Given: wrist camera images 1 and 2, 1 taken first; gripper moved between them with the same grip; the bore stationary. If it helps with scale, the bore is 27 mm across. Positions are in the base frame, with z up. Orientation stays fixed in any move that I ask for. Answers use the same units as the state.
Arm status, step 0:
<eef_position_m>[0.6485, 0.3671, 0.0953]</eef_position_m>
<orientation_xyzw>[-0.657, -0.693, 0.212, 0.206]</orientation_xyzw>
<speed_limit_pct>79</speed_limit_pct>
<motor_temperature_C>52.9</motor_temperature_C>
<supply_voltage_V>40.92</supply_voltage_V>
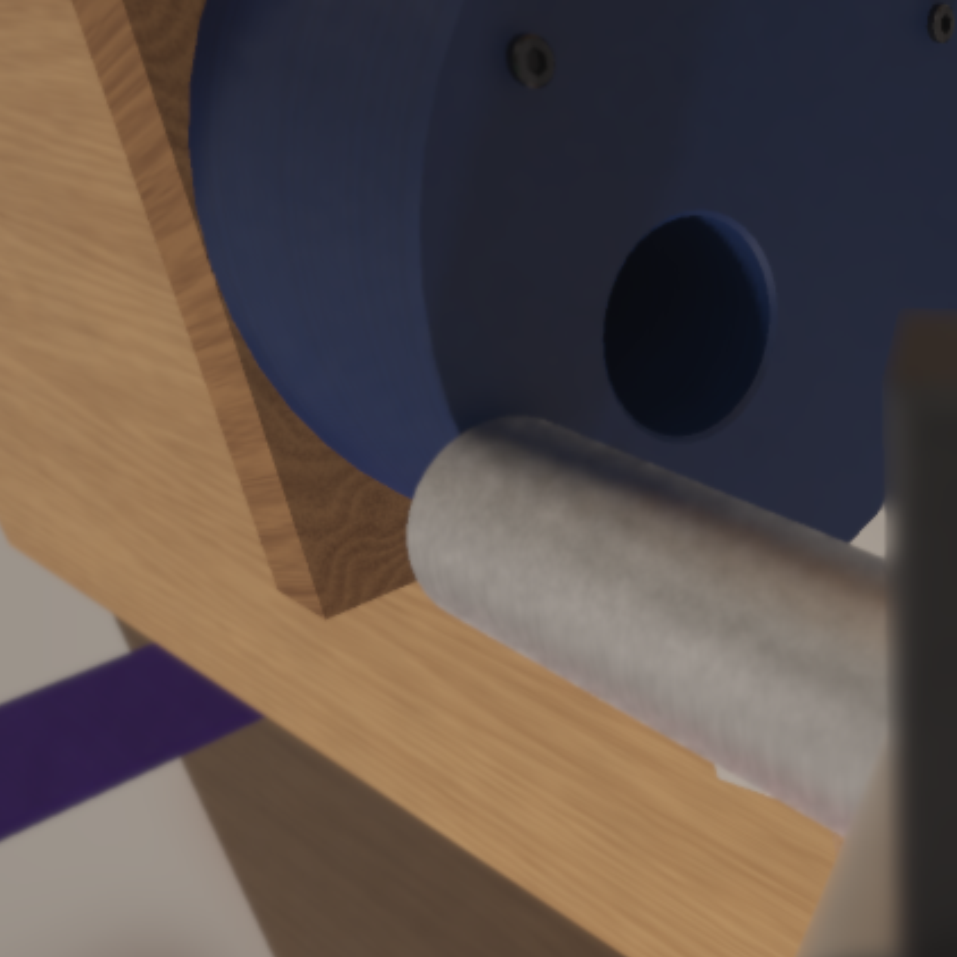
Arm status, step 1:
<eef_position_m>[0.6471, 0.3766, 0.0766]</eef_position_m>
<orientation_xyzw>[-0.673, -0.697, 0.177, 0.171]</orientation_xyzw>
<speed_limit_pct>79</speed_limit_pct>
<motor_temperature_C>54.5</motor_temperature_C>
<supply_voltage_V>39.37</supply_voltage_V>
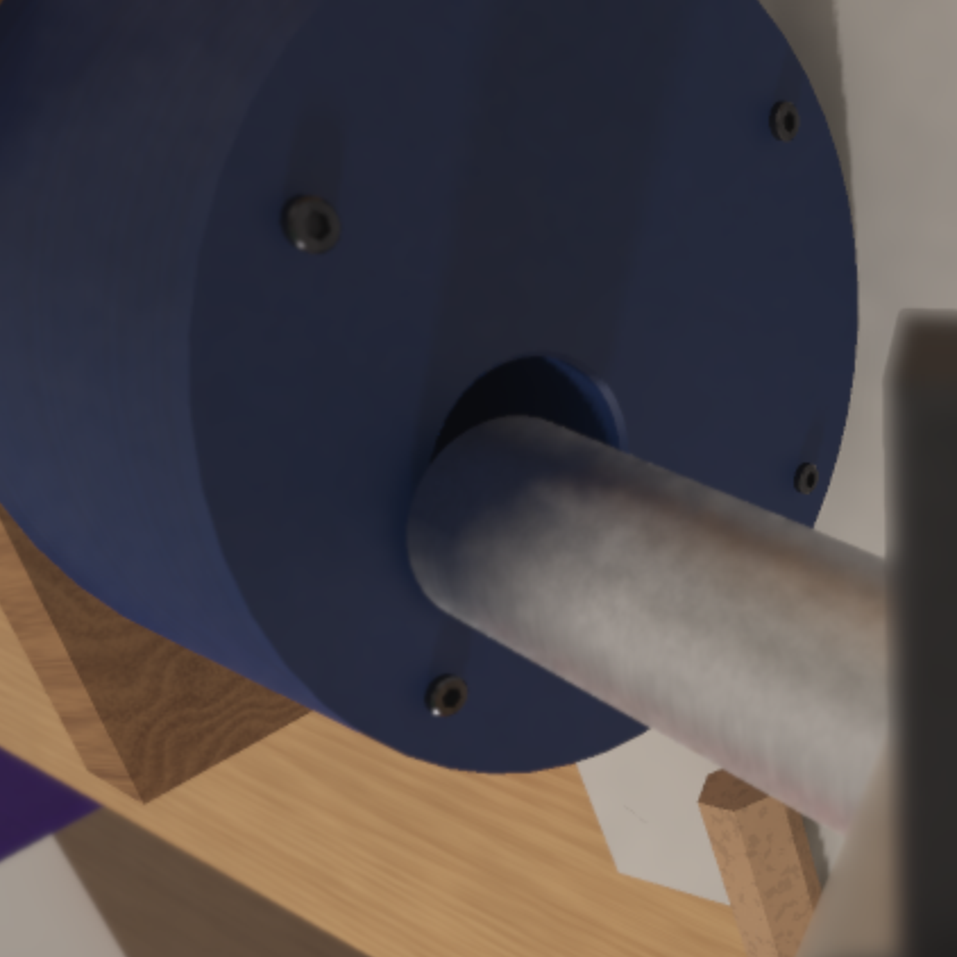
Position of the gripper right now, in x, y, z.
[0.6471, 0.3766, 0.0766]
